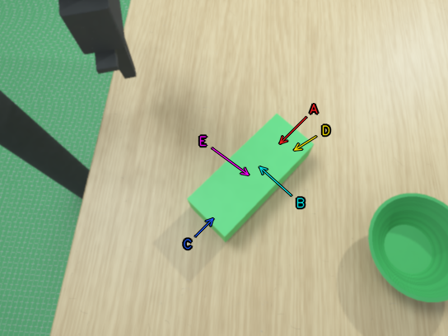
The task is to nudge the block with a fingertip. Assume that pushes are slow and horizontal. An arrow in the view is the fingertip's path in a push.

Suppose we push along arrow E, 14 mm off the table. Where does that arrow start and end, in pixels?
From (212, 148) to (248, 174)

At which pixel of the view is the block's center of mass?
(251, 176)

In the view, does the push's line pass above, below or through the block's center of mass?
Through it

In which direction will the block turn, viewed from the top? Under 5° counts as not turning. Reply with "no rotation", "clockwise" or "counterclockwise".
no rotation
